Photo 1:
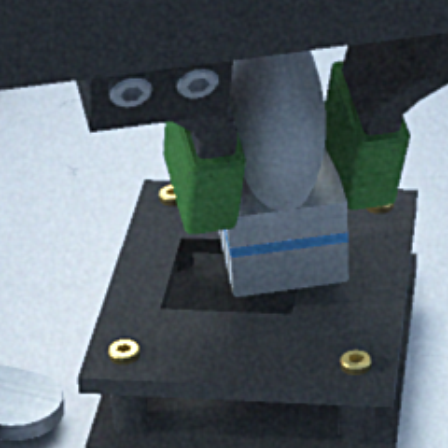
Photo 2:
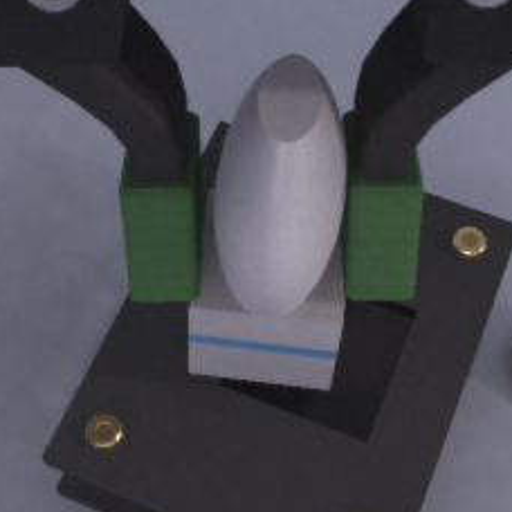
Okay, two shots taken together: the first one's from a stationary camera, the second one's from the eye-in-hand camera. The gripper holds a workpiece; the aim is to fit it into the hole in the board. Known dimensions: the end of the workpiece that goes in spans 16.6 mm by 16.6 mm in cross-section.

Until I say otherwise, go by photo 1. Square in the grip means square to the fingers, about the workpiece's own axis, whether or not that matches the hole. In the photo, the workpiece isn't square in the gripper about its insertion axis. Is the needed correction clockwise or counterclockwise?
Counterclockwise
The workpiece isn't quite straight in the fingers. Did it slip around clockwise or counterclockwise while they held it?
It slipped around clockwise, 6 degrees.
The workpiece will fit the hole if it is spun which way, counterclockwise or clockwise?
clockwise
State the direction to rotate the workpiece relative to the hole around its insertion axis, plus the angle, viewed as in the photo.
clockwise, 16°
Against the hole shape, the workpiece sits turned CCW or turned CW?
CCW
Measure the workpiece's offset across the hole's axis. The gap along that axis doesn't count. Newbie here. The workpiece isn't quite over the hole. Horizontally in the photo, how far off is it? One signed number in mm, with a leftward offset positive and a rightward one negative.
-6.9 mm
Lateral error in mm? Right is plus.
6.9 mm
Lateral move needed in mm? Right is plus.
-6.9 mm
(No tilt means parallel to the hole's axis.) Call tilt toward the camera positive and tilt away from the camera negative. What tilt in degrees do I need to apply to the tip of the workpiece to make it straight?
+7°
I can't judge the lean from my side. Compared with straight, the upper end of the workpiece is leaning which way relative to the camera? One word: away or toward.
toward
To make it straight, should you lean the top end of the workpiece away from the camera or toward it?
away
